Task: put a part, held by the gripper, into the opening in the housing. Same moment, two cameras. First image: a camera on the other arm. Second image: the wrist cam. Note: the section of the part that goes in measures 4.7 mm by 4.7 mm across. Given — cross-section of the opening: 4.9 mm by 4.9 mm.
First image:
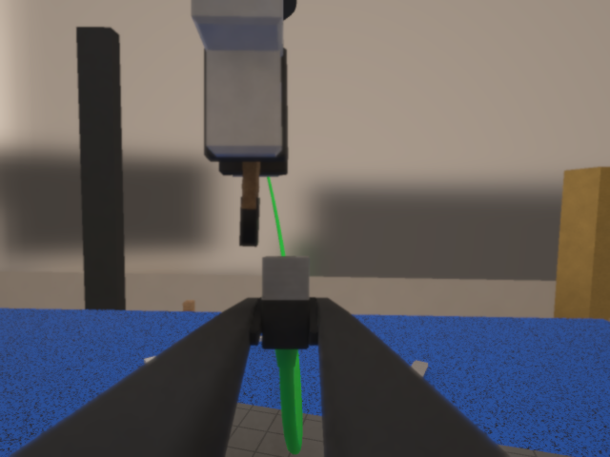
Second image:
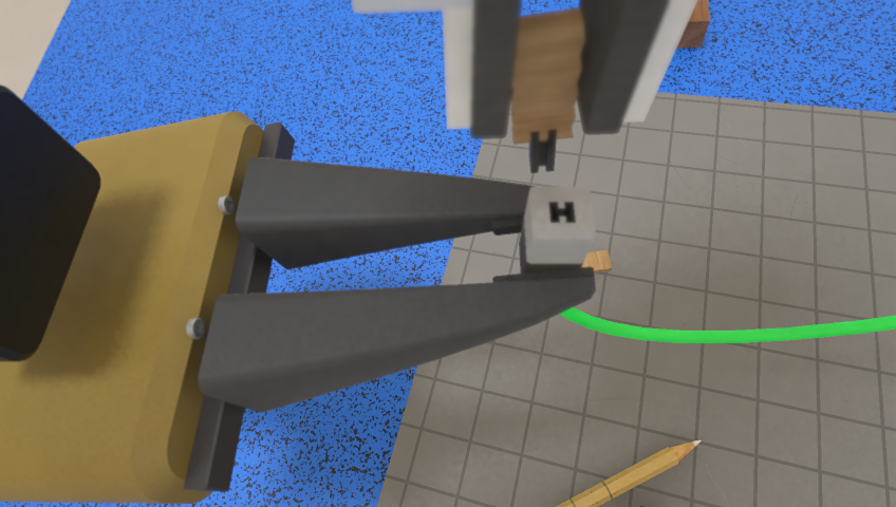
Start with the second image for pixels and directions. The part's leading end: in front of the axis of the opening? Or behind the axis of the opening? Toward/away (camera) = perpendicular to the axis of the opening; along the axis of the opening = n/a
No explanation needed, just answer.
behind
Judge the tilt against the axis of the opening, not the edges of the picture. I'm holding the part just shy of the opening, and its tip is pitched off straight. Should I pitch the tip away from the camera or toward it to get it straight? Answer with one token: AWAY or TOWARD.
TOWARD
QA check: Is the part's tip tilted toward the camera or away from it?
The tip is tilted 4° away from the camera.
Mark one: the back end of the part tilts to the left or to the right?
left
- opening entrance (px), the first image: (286, 256)
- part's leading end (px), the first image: (249, 245)
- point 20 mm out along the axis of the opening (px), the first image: (286, 185)
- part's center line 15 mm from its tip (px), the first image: (250, 189)
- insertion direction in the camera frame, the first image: [0.00, 1.00, -0.04]
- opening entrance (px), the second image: (562, 212)
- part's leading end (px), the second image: (541, 163)
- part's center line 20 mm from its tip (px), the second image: (543, 97)
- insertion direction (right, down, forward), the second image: [0.02, 0.46, 0.89]
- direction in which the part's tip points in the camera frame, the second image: [0.14, 0.41, 0.90]
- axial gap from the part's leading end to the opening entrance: 3.2 mm
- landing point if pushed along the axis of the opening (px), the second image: (539, 172)
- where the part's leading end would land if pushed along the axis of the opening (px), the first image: (248, 257)
